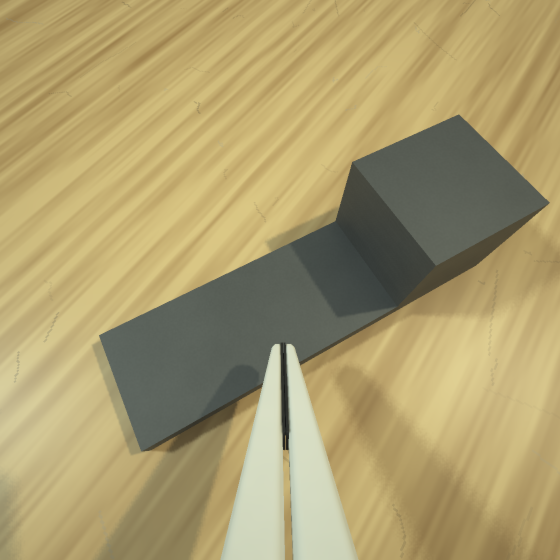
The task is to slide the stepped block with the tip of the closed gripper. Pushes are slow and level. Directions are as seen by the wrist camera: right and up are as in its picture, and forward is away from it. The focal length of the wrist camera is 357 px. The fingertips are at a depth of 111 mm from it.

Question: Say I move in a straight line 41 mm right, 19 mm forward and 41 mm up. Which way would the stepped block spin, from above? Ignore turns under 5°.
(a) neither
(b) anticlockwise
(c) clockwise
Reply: a

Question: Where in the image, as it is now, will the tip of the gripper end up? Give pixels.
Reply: [396, 227]

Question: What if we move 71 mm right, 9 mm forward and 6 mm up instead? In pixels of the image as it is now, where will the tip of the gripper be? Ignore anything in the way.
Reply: [495, 326]

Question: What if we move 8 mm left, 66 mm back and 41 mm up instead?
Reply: [221, 127]
